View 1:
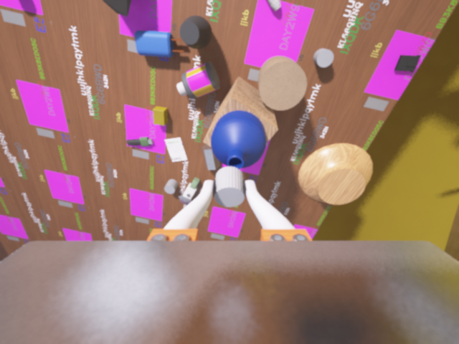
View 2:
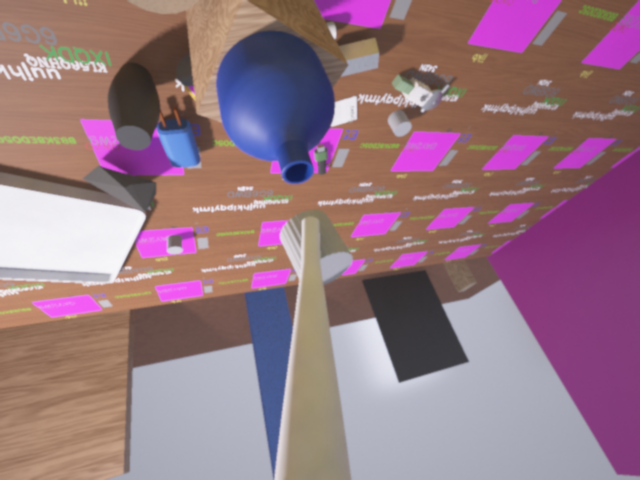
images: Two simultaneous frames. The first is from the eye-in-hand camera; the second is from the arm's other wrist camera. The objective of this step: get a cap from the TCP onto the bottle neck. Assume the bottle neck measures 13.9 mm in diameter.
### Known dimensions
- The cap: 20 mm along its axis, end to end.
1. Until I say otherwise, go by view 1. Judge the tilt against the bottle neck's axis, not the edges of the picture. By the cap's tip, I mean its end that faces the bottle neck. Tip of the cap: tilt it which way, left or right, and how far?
6° to the right
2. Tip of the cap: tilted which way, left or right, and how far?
6° to the left
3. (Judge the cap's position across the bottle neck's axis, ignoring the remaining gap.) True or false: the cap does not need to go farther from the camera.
False
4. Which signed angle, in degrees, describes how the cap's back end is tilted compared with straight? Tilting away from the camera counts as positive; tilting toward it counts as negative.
+9°
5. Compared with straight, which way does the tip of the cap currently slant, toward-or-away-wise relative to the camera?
Toward the camera
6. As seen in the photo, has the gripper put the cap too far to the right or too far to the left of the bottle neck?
It has put it too far to the left.
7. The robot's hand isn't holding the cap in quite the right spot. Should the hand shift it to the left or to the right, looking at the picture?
It should shift it to the right.
